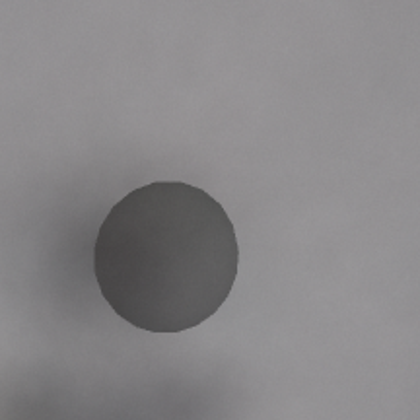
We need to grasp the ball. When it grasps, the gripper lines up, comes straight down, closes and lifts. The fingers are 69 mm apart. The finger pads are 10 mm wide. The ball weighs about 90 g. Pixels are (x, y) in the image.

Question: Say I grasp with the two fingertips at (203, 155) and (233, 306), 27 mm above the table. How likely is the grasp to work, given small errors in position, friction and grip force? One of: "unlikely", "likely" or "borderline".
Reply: borderline
